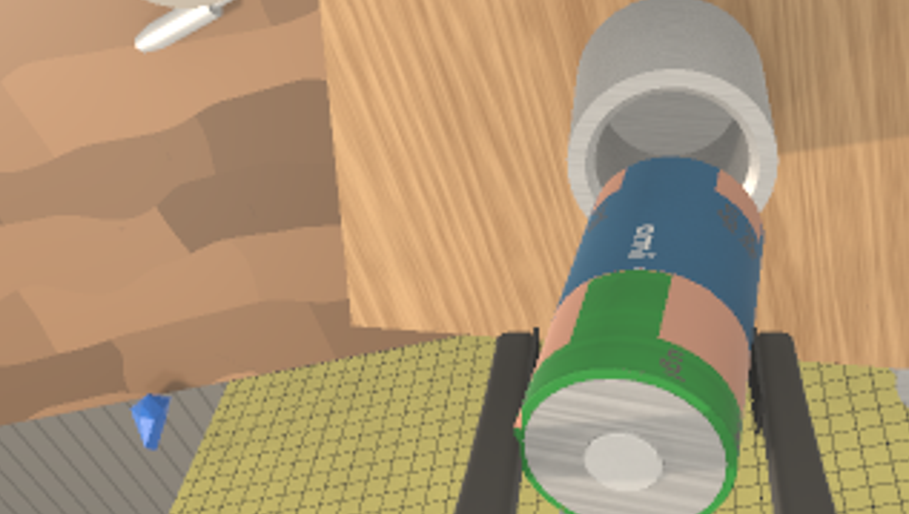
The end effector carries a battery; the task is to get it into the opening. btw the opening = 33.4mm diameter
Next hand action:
Tilt the battery's back end 8.1° to the right, pivoting on its tip. Shift the battery 4.6 mm further from the camera. Then guide it straight in.
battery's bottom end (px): (676,234)
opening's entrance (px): (672,167)
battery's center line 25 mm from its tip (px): (658,312)
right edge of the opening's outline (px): (750,165)
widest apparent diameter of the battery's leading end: 174 px
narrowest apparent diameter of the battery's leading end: 147 px
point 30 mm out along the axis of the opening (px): (674,247)
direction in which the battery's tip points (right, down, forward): [0.15, -0.62, 0.77]
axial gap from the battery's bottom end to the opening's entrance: 32.2 mm
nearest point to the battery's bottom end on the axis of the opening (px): (674,254)
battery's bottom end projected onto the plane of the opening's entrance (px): (673,148)
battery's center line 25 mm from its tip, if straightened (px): (679,315)
